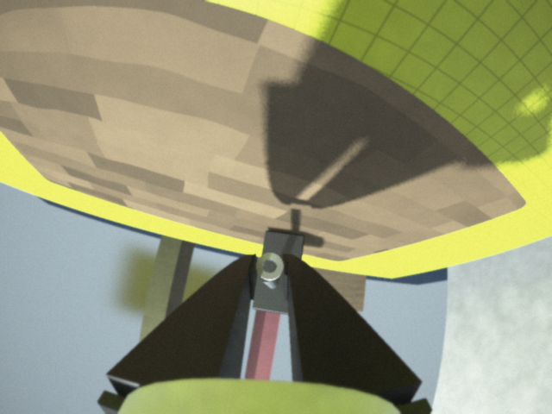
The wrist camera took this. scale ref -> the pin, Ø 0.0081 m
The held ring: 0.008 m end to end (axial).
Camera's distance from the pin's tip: 18.0 cm
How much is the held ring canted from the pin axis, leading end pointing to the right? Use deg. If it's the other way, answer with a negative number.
-4
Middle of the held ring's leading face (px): [269, 267]
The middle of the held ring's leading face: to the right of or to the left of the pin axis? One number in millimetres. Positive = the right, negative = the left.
4
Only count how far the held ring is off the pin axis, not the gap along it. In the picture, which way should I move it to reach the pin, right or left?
left
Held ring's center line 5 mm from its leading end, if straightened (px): [269, 266]
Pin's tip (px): [265, 276]
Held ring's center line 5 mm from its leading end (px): [269, 266]
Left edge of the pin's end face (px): [259, 276]
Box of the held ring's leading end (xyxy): [257, 254, 282, 280]
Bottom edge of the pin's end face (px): [265, 282]
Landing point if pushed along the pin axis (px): [271, 269]
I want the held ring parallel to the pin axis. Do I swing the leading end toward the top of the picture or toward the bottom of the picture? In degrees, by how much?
Down, 3 degrees
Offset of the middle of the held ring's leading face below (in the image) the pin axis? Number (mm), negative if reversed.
-5
